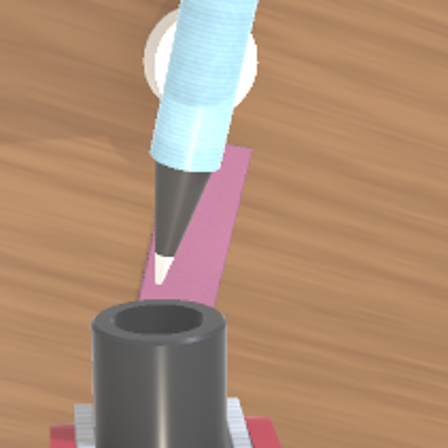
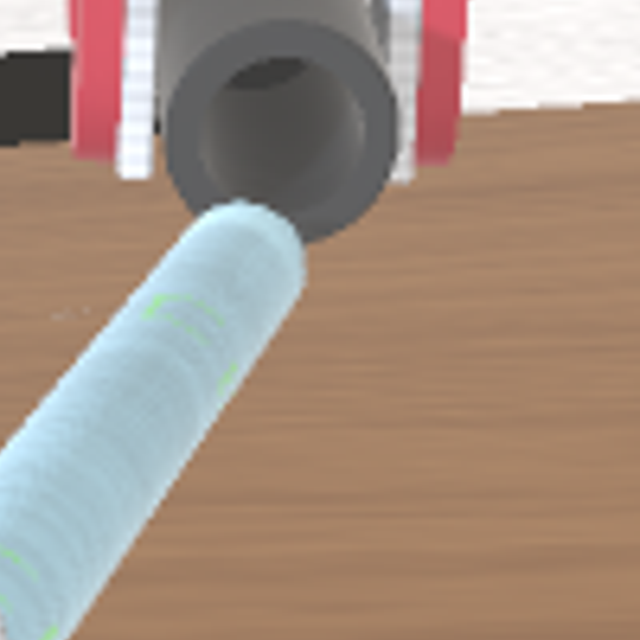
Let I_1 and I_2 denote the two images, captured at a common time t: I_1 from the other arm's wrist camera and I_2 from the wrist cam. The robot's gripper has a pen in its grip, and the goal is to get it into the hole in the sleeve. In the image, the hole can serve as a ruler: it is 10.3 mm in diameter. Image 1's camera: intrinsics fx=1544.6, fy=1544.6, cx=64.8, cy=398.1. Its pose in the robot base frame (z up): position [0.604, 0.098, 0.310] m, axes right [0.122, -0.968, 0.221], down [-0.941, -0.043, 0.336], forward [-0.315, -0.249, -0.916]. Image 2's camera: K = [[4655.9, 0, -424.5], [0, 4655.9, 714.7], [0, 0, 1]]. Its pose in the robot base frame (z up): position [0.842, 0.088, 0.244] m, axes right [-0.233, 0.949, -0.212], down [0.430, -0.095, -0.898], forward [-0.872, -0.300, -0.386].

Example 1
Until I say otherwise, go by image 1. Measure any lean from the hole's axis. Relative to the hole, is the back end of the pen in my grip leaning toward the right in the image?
Yes
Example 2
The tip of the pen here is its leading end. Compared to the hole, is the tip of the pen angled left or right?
Left.
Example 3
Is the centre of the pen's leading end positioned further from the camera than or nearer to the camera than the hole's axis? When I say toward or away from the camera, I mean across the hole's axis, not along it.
Further
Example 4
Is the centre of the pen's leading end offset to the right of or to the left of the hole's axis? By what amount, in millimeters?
0.0 mm
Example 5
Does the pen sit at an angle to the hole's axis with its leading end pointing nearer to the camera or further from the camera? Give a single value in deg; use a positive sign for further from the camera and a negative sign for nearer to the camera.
+5
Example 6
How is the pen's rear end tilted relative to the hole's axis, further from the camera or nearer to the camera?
Nearer
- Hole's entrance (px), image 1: (158, 319)
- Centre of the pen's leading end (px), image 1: (158, 283)
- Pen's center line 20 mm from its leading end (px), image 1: (195, 112)
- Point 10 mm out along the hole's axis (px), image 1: (157, 230)
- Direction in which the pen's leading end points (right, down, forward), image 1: [-0.17, 0.87, 0.46]
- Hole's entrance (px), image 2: (282, 136)
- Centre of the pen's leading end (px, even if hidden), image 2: (274, 222)
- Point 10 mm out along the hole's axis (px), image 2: (292, 181)
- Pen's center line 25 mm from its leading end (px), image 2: (215, 300)
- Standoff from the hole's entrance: 2.6 mm
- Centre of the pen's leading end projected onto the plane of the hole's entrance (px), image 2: (272, 210)
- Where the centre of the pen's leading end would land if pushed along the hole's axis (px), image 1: (158, 305)
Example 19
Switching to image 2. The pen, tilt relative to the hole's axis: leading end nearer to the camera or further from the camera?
Further
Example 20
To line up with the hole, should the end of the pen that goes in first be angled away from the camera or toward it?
toward
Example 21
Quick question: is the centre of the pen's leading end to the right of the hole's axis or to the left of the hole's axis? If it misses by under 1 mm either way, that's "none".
Left
